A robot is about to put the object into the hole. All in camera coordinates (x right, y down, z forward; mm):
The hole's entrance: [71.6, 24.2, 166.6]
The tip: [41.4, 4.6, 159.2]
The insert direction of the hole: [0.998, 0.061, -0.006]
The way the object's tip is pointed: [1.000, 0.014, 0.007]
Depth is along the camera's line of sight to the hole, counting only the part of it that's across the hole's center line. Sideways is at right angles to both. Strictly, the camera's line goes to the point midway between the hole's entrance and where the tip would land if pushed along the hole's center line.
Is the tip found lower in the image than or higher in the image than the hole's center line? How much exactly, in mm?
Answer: higher, 17 mm
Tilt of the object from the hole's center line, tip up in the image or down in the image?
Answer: up
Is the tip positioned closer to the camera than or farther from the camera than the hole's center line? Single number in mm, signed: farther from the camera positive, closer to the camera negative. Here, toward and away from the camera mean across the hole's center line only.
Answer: -9
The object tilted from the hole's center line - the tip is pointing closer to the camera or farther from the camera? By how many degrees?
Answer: farther, 1 degree
